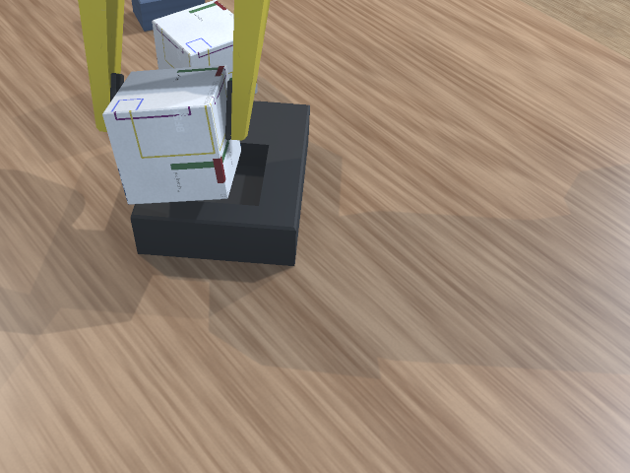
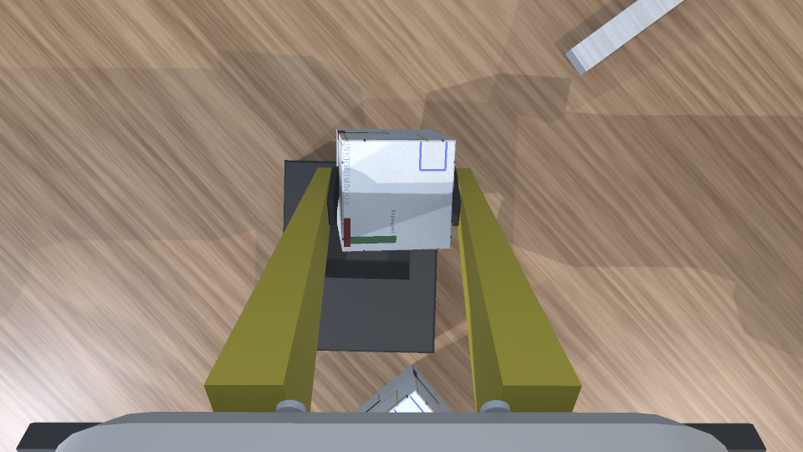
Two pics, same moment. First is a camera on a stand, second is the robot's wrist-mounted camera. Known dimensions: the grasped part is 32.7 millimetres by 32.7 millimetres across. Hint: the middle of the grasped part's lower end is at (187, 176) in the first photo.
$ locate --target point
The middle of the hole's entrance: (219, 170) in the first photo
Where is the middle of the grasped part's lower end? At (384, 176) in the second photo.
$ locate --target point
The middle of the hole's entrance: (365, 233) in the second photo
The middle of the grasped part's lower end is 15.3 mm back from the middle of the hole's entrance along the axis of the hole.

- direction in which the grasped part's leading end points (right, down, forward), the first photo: [0.10, 0.82, 0.56]
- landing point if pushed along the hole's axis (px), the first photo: (191, 208)
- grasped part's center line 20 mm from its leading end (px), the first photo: (175, 123)
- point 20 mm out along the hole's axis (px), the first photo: (216, 128)

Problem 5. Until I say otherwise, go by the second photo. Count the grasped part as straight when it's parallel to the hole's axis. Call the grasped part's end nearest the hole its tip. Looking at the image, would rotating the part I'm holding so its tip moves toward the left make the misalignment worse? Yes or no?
Yes

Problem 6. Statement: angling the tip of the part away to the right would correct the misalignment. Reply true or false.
true
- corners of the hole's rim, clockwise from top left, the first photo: (182, 138), (269, 144), (258, 206), (164, 198)
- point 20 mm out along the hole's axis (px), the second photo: (362, 237)
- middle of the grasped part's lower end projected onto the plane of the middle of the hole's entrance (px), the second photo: (384, 178)

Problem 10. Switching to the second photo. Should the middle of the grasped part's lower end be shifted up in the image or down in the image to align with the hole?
down

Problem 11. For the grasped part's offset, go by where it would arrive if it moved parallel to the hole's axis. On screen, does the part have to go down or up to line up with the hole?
Down
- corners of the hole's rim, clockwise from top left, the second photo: (321, 187), (412, 189), (409, 279), (319, 277)

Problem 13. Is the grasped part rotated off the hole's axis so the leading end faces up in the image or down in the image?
up

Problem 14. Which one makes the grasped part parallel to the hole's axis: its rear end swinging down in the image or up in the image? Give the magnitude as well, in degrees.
up, 13 degrees

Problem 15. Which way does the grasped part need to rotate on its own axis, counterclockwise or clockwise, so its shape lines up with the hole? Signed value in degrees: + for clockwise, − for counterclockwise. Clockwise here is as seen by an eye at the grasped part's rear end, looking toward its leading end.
1

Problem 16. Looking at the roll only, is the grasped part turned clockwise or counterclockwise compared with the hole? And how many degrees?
counterclockwise, 1 degree
